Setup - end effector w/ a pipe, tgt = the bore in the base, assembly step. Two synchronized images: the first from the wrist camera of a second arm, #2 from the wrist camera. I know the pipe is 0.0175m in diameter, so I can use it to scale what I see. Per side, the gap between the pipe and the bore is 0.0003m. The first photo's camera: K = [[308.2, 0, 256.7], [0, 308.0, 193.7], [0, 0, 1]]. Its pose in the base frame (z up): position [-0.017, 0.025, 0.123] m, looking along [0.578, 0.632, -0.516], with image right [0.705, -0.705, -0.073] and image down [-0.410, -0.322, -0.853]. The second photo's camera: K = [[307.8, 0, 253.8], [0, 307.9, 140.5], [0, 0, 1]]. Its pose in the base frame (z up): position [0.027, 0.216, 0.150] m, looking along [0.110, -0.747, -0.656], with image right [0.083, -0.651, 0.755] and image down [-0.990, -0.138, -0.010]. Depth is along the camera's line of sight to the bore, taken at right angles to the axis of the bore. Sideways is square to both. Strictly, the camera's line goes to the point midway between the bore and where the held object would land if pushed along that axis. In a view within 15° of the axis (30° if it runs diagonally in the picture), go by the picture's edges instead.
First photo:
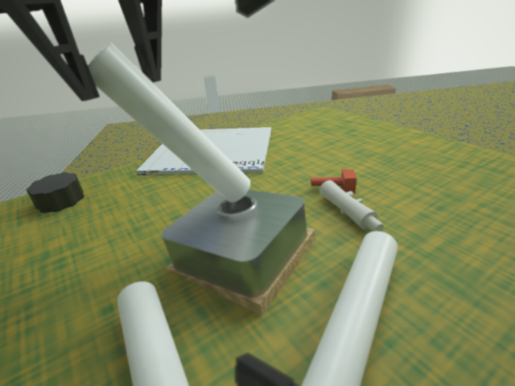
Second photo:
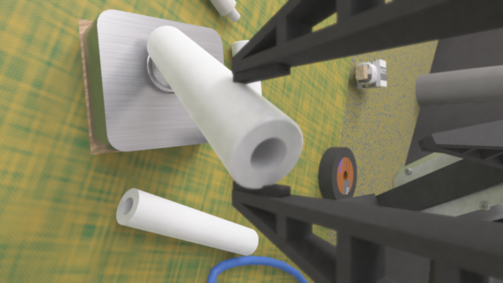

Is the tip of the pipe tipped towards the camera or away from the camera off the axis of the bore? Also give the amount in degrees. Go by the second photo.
away, 25°

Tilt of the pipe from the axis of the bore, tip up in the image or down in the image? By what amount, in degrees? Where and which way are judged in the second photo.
up, 19°

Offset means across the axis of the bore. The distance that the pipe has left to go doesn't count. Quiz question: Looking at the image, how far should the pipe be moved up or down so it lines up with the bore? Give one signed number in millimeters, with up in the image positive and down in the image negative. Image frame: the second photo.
-8.9 mm

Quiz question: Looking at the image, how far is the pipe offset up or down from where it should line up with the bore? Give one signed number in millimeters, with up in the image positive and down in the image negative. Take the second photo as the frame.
+8.9 mm
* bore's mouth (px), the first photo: [236, 204]
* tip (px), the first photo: [238, 189]
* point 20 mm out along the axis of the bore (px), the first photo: [228, 172]
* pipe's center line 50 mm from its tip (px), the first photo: [174, 130]
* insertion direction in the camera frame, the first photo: [0.17, 0.87, 0.46]
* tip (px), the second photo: [167, 46]
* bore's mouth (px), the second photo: [171, 68]
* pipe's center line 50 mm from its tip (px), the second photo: [203, 85]
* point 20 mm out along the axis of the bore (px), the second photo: [194, 59]
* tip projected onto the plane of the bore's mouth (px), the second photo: [162, 49]
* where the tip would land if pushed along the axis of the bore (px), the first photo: [239, 196]
